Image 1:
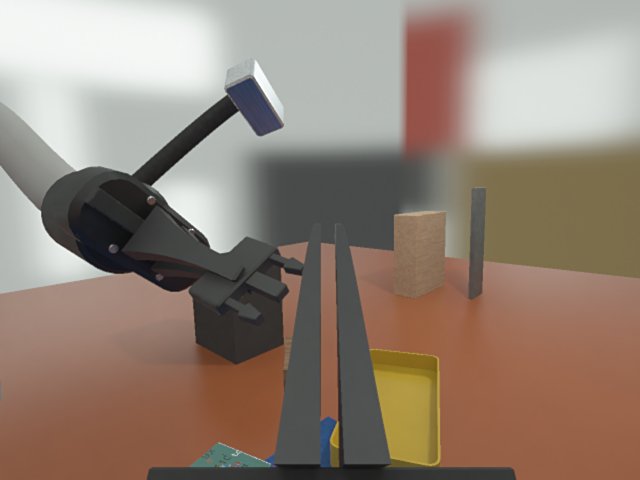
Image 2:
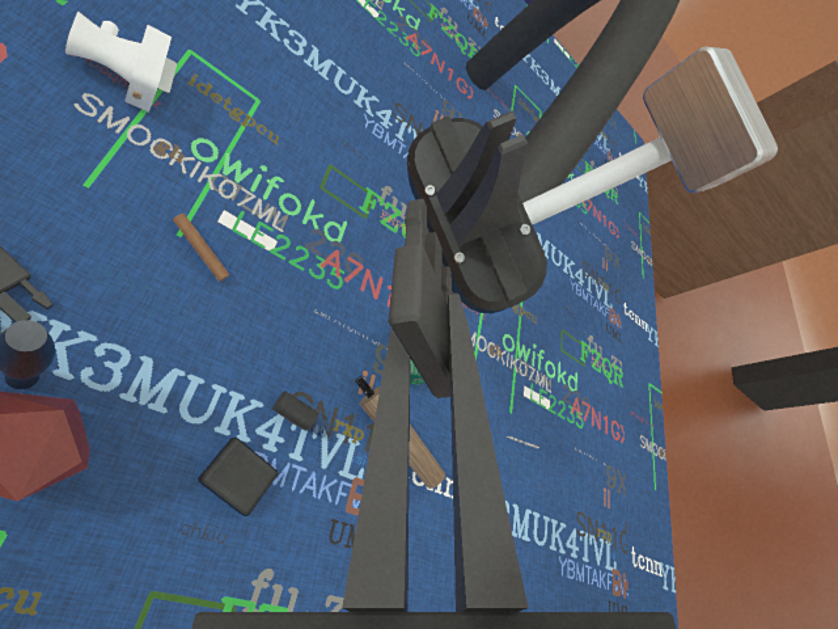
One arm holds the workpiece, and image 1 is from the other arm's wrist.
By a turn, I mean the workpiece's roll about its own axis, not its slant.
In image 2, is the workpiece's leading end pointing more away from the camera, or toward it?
Away
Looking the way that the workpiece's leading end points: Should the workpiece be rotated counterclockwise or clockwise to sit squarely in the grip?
Clockwise
